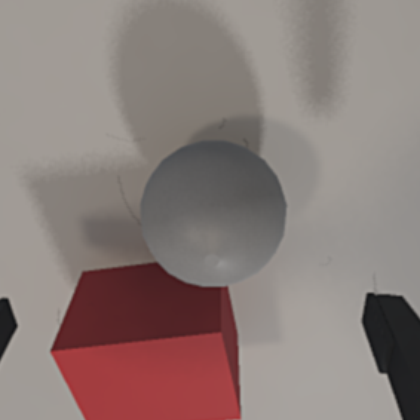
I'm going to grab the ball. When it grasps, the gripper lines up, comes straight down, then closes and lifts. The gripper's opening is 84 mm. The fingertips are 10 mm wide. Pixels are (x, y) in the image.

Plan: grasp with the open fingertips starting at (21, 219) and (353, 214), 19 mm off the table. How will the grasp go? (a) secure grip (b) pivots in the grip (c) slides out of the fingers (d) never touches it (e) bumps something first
a
